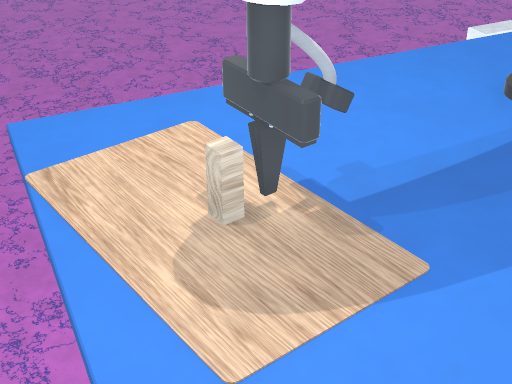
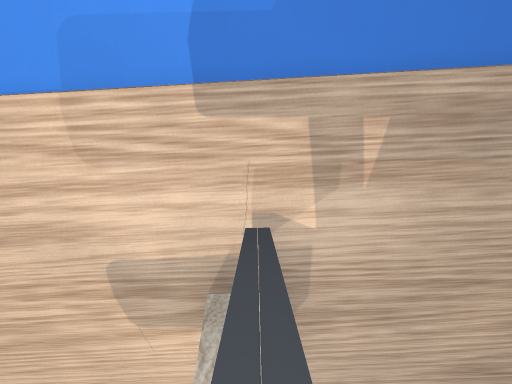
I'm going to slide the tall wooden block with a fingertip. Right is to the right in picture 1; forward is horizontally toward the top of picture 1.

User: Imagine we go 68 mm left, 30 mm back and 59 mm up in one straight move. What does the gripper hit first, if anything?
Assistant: The tall wooden block
